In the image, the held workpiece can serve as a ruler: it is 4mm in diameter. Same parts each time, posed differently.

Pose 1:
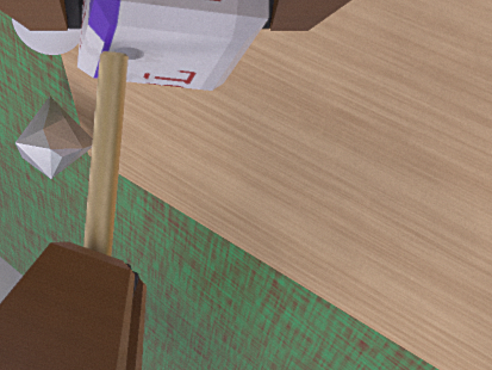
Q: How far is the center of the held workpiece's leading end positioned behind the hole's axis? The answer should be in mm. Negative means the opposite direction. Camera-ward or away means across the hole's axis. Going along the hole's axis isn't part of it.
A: -2

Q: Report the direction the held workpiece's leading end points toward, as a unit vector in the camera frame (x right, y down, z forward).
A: [0.09, -1.00, -0.04]

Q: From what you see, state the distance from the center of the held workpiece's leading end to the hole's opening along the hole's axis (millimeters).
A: 1

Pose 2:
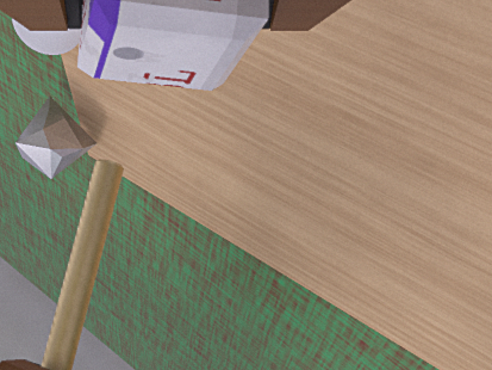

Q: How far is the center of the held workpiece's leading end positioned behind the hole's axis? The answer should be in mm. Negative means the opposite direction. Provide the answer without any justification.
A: 0

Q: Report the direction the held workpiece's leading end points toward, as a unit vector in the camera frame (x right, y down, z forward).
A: [0.24, -0.95, 0.20]

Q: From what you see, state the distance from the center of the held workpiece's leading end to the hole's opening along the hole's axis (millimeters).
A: 16

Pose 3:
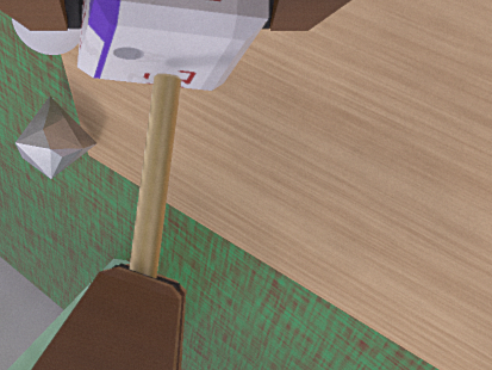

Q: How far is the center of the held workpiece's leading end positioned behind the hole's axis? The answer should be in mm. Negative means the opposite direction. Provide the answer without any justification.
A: +3

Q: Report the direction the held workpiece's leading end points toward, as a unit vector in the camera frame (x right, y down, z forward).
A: [0.13, -0.99, 0.07]

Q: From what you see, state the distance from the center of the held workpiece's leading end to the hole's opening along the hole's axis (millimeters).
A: 2

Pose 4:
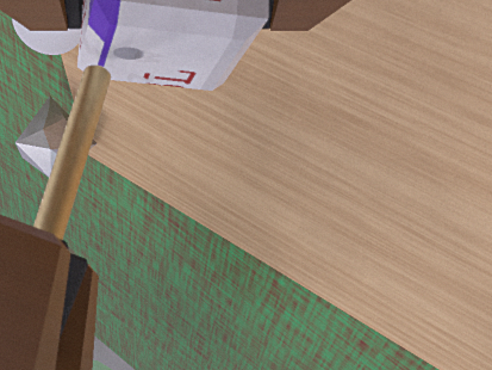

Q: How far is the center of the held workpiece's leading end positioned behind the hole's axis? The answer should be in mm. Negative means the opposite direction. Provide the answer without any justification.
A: +3

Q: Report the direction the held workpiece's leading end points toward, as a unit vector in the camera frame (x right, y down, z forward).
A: [0.19, -0.79, 0.58]

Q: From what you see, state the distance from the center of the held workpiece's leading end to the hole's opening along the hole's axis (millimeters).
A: 2

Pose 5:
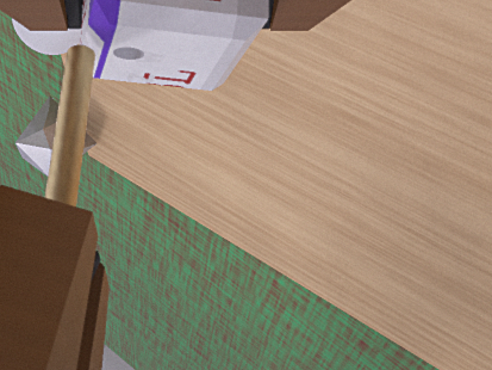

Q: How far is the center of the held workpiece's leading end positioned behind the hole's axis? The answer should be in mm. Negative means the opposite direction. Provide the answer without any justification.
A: -1

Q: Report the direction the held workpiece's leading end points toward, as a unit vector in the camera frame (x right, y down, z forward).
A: [0.05, -0.82, 0.56]

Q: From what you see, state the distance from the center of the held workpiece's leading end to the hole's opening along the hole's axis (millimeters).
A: 1

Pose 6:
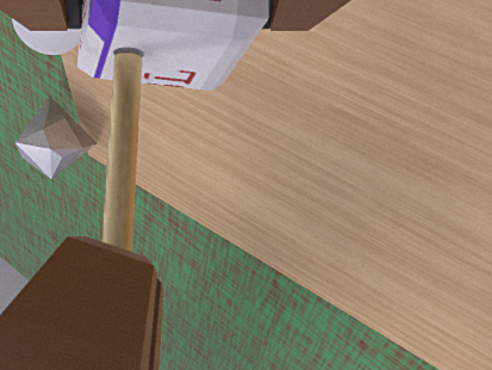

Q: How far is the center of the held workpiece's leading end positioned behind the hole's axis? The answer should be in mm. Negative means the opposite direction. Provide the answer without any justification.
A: 0

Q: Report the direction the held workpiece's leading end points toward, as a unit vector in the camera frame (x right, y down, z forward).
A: [0.04, -0.96, 0.29]

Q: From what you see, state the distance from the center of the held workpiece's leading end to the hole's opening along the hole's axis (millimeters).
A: 0
